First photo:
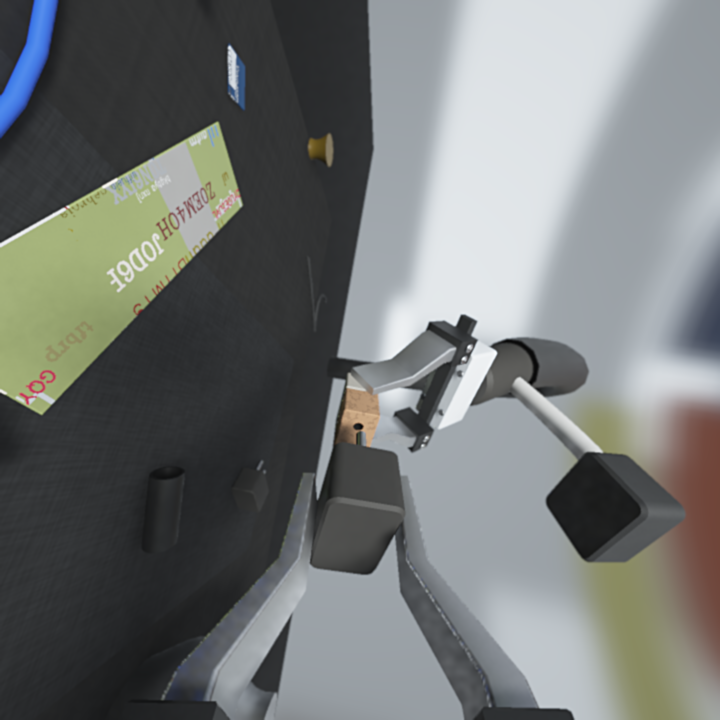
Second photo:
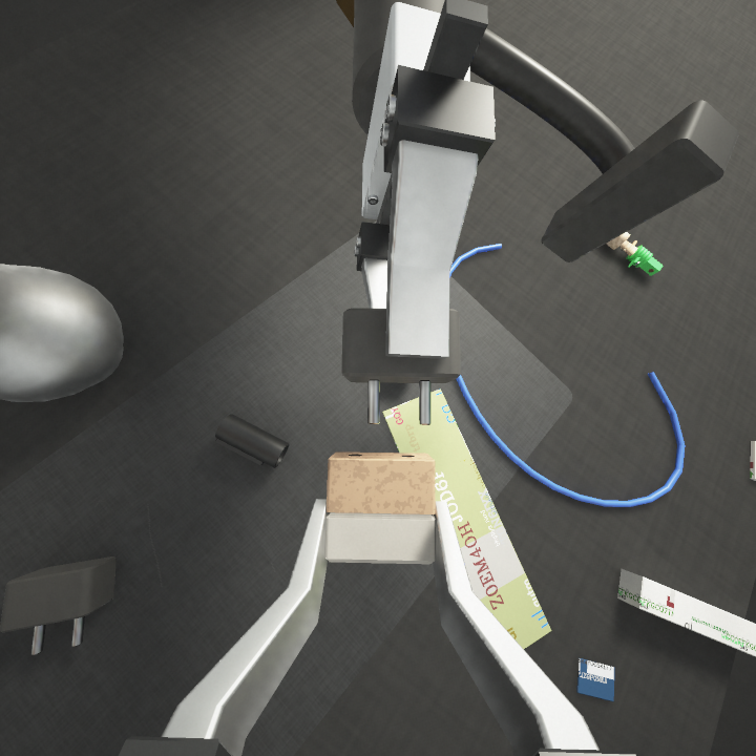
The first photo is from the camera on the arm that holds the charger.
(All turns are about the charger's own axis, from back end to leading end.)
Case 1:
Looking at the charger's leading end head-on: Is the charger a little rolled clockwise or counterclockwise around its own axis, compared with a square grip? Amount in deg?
13° counterclockwise
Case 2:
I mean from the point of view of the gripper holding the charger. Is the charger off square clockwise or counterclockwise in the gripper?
Clockwise
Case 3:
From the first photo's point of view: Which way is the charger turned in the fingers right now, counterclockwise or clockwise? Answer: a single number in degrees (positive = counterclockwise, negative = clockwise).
-13
